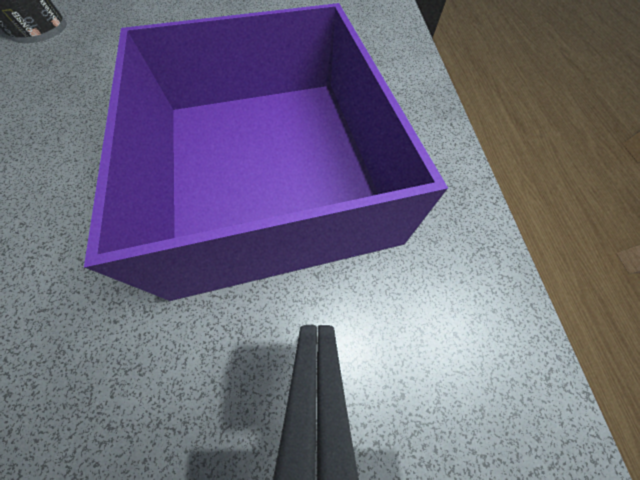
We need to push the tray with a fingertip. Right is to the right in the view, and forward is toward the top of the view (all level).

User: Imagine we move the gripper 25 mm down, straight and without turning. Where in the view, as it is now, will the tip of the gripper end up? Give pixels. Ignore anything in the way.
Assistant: [317, 334]

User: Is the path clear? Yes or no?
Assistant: Yes

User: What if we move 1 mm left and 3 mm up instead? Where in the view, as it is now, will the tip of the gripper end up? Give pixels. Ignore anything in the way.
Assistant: [313, 328]

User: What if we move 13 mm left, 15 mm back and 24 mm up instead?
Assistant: [269, 375]

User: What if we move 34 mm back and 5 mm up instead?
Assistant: [316, 442]

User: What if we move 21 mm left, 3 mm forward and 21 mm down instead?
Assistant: [272, 326]

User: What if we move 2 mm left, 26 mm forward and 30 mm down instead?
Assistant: [314, 284]

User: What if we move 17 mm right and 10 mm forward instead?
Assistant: [359, 303]
